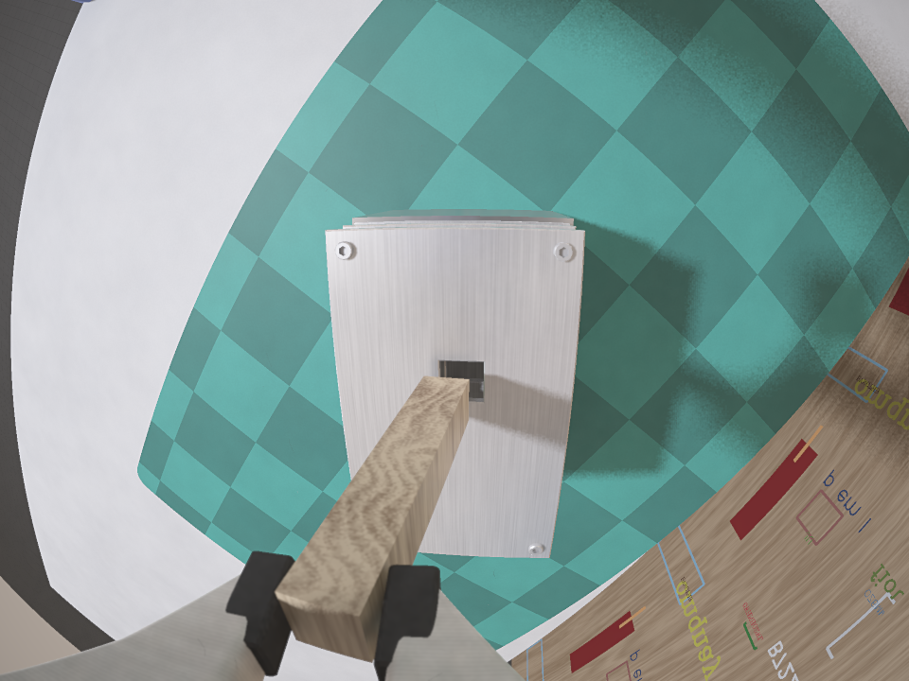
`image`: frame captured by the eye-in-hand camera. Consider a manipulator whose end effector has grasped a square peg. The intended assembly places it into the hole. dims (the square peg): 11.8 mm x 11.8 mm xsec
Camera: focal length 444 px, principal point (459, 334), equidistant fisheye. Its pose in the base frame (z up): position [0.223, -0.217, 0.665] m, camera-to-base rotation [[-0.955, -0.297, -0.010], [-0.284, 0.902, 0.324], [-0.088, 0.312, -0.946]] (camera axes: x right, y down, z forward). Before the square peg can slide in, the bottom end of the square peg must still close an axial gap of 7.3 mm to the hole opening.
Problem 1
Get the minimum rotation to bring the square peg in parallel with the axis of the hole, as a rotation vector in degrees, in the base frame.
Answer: [2, -6, 0]
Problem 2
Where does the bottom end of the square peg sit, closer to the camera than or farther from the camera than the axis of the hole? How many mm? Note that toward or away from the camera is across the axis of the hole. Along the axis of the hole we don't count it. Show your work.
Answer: Tip at (446, 398), hole at (461, 382)
Gap along the axis ≈ 7.3 mm
Pushed straight in, it lands at (449, 386)
Its miss has a component of 6.9 px farther from the camera
Scale that way ≈ 3.28 px/mm
Offset = 6.9 / 3.28 = 2.1 mm
Answer: farther, 2.1 mm
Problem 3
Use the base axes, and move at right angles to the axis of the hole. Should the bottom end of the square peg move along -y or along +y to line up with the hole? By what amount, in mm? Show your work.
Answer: Move right ≈ 2.9 mm, along [-1.00, -0.08, 0.00]
Move farther from the camera ≈ -2.1 mm, along [-0.08, 1.00, 0.00]
y: 2.9 × -0.08 + -2.1 × 1.0 = -2.3 mm
Answer: -y, 2.3 mm
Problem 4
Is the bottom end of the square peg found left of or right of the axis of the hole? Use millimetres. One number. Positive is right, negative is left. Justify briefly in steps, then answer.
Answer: Tip at (446, 398), hole at (461, 382)
Gap along the axis ≈ 7.3 mm
Pushed straight in, it lands at (449, 386)
Its miss has a component of 10.7 px left
Scale that way ≈ 3.64 px/mm
Offset = 10.7 / 3.64 = 2.9 mm
Answer: -2.9
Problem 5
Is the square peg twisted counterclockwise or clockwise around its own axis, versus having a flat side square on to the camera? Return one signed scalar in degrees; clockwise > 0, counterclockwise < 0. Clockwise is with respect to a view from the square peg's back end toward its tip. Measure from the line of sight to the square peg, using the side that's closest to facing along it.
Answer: -25
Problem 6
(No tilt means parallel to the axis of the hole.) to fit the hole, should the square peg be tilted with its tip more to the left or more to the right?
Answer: left
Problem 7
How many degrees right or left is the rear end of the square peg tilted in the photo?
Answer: 6° left.
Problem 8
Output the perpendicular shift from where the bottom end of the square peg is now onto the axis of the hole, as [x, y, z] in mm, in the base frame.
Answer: [-2.8, -2.3, 0.0]
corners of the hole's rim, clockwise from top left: (439, 361), (483, 362), (483, 402), (440, 400)
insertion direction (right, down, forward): [0.09, -0.31, 0.95]
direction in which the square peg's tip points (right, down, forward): [0.20, -0.30, 0.93]
